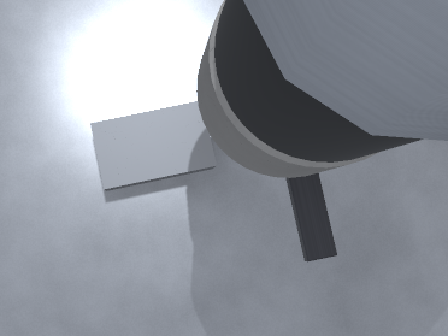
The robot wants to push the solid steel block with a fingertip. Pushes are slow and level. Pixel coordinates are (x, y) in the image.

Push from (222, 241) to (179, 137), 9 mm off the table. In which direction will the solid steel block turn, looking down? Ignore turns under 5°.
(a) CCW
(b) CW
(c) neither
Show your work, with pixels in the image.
In the image, it goes mostly up.
The center of mass is at (153, 146).
The push's line passes right of the center of mass.
Pushing up, right of the center of mass, turns it counterclockwise.
Answer: a
